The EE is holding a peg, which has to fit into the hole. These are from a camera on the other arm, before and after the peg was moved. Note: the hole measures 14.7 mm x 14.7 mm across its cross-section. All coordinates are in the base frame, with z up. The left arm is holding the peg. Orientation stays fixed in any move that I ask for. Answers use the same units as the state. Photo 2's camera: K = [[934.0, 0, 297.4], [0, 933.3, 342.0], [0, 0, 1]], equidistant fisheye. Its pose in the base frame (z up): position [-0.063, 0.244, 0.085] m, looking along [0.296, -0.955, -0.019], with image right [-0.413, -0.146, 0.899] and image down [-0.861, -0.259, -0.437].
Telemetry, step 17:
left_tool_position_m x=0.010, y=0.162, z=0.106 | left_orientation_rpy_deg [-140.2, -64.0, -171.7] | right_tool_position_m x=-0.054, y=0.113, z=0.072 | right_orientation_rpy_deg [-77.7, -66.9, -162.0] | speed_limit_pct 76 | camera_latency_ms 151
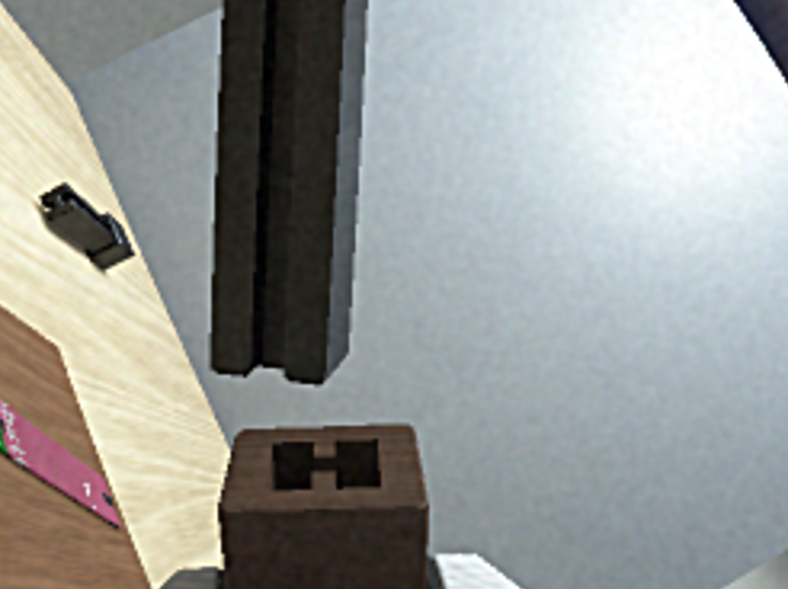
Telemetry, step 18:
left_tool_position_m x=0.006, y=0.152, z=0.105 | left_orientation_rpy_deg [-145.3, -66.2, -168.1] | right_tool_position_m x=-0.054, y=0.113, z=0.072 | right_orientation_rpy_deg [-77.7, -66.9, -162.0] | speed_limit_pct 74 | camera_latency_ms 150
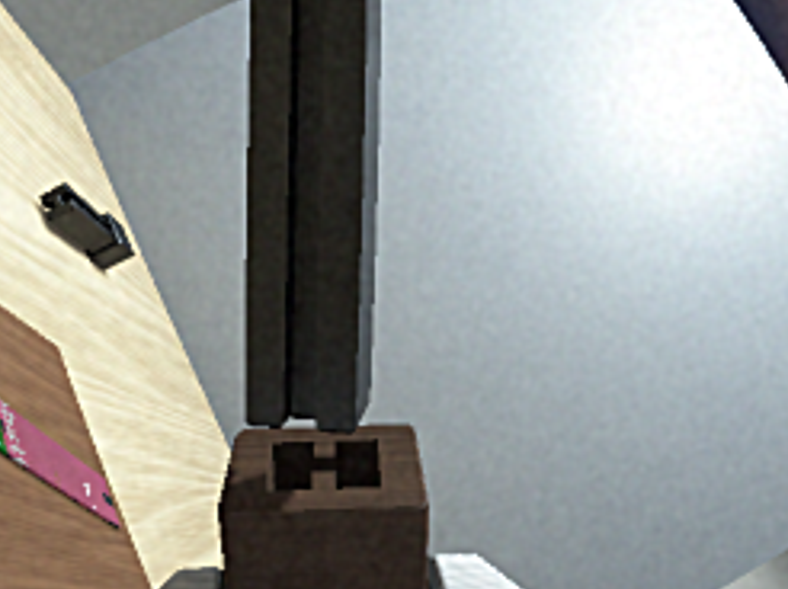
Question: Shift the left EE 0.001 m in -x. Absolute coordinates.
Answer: x=0.005, y=0.152, z=0.105
